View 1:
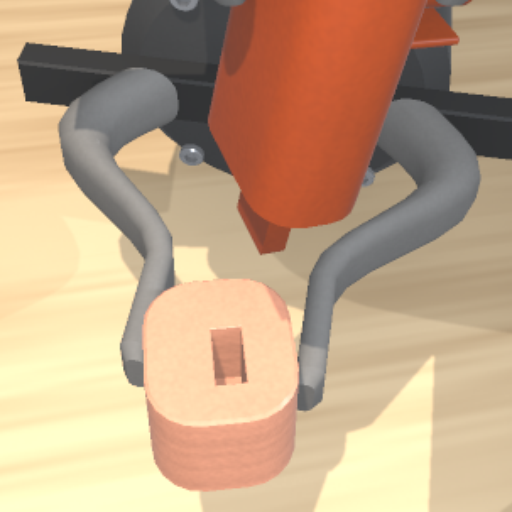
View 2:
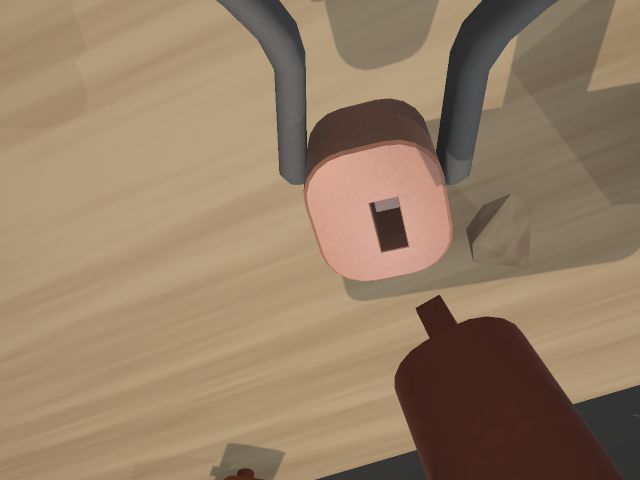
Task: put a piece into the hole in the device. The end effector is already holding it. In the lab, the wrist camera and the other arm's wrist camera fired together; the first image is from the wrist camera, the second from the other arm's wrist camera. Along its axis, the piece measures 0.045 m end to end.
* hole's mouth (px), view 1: (228, 354)
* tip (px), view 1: (259, 229)
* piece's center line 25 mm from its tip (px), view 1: (307, 56)
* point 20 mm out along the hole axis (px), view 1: (226, 251)
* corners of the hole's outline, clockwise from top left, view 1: (210, 328), (240, 326), (247, 381), (215, 384)
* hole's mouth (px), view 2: (389, 225)
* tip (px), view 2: (440, 322)
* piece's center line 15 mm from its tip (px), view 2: (498, 431)
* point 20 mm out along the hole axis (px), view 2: (404, 319)
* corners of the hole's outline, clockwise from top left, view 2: (369, 203), (397, 197), (408, 246), (381, 252)
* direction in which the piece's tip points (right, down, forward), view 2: [-0.16, -0.51, 0.84]
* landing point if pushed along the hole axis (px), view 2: (415, 215)
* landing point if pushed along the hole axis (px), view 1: (258, 347)
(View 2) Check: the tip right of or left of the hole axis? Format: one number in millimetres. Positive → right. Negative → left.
3.9
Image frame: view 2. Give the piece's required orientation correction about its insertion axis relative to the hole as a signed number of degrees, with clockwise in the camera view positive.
16°
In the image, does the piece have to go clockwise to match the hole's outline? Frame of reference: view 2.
Yes.
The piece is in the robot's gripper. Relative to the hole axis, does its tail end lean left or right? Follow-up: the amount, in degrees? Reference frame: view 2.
right, 10°
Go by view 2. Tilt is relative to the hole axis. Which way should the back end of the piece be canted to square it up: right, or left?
It should be canted left.
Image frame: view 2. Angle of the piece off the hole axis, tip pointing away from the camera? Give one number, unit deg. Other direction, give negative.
0
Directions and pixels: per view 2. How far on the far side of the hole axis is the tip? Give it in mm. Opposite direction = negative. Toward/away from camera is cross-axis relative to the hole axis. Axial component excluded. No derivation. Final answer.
-0.9
